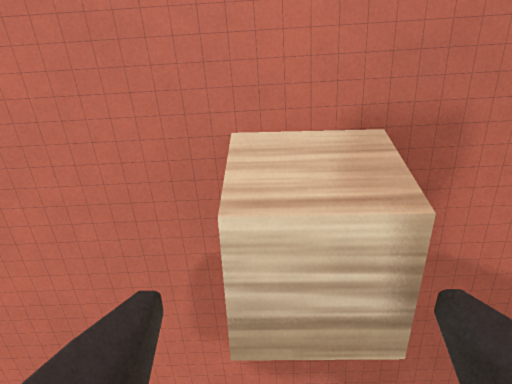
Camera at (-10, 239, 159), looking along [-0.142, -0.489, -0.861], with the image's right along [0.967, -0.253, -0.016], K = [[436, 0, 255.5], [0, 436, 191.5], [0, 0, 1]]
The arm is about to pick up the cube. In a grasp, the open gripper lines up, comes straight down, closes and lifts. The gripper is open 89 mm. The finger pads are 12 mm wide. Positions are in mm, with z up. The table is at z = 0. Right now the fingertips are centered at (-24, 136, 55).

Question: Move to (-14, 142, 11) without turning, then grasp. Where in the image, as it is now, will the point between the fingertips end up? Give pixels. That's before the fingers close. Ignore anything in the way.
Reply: (311, 207)

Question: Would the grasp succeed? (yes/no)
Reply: yes
